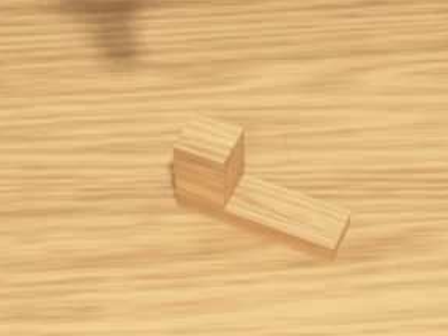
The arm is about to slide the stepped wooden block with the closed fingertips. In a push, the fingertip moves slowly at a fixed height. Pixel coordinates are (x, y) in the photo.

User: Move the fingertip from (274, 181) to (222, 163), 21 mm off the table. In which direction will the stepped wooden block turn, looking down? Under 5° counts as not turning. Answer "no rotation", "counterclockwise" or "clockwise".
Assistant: counterclockwise

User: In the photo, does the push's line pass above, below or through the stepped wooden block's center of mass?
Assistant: Above it

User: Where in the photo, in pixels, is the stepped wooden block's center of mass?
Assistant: (237, 185)
